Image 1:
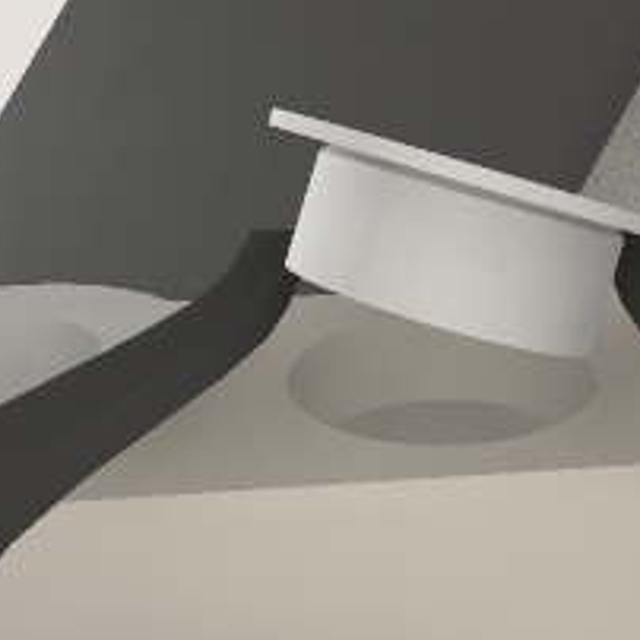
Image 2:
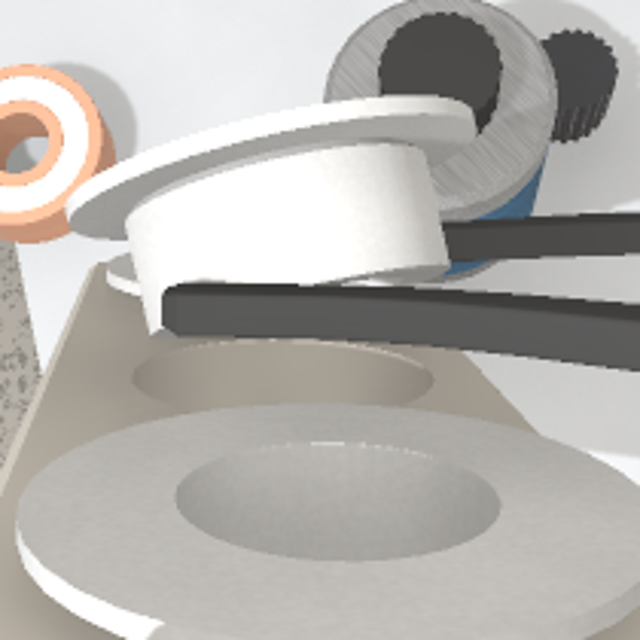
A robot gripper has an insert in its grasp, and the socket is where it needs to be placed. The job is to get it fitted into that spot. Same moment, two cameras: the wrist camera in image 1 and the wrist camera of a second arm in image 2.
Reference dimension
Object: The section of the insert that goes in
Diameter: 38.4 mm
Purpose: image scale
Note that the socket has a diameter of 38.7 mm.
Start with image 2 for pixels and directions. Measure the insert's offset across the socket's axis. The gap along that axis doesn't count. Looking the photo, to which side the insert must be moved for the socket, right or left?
Left
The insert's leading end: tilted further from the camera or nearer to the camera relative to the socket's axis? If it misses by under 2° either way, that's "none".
nearer
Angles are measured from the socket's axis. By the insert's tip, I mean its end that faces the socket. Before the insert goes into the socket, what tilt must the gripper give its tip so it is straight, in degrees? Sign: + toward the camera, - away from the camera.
-17.3°
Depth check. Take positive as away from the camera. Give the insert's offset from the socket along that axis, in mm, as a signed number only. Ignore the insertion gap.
-1
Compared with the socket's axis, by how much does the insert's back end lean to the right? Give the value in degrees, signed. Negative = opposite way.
-13.6
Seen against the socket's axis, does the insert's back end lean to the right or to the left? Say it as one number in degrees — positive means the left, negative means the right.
13.6
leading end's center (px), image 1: (438, 306)
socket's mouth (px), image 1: (444, 372)
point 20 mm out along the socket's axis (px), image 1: (443, 217)
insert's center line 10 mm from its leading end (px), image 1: (462, 227)
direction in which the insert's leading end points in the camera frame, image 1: [-0.28, 0.96, -0.07]
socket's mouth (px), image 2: (282, 374)
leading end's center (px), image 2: (299, 303)
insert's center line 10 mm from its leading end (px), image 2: (282, 226)
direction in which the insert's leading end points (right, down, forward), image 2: [0.22, 0.98, 0.01]
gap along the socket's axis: 9 mm
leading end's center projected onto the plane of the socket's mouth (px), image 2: (298, 375)
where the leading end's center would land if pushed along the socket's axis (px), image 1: (439, 379)
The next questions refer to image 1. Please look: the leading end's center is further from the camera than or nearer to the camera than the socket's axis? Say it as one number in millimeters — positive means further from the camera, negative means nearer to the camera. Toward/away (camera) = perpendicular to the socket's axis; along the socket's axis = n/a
-2
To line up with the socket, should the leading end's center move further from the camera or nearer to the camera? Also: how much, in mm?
2 mm further
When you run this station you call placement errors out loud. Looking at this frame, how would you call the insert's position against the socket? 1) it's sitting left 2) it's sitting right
1
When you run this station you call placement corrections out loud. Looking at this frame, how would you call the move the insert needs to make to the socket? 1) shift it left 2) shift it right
2
